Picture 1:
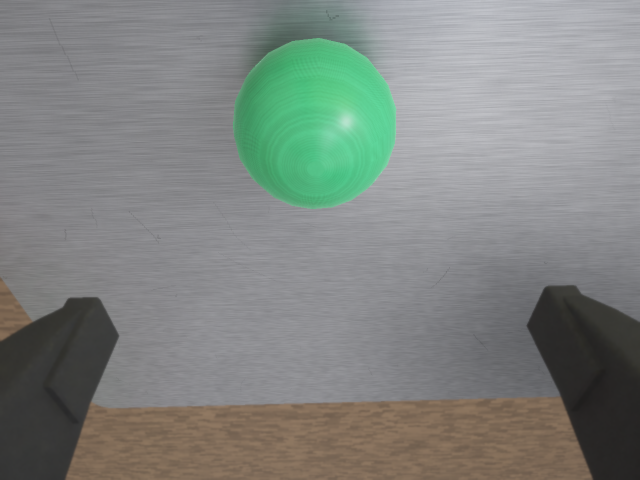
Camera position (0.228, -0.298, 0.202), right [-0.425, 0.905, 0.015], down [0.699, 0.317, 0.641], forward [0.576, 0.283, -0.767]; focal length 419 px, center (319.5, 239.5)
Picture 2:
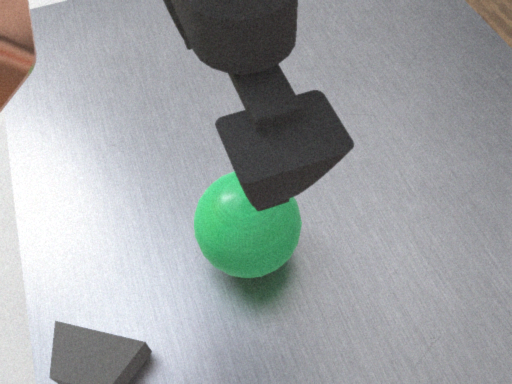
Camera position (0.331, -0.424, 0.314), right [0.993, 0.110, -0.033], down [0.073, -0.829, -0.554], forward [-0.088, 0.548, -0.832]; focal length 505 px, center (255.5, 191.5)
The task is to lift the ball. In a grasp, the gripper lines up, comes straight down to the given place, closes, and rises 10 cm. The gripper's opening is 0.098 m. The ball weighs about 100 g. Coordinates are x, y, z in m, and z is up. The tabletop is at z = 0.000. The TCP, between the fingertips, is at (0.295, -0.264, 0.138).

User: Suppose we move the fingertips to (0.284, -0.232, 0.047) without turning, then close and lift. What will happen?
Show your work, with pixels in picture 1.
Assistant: Open fingertips: (280, 146) and (522, 140)
Their height above the table: 0.047 m
Way in: a finger hits the ball at (274, 161).
Answer: A finger hits the ball on the way in.

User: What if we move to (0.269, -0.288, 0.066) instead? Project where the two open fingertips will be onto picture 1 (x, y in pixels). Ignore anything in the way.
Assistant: (128, 64) and (442, 56)

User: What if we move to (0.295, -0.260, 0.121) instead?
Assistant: (152, 270) and (520, 261)

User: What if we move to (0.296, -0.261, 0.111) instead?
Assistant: (157, 246) and (502, 238)
